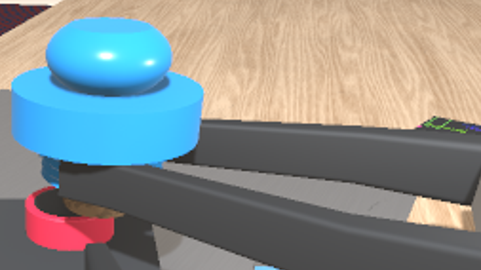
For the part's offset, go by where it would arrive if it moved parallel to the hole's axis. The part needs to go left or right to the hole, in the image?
Left
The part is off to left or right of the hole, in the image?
Right
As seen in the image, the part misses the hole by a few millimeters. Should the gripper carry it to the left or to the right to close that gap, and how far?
To the left, 10 mm
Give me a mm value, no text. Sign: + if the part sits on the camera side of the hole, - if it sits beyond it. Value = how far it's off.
9
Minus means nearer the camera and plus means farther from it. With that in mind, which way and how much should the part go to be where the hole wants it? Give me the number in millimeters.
+9 mm
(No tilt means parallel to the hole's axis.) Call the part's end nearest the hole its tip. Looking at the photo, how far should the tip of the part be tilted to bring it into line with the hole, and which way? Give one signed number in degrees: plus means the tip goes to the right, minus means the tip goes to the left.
2°
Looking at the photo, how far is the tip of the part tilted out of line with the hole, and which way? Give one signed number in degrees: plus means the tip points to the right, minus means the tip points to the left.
-2°
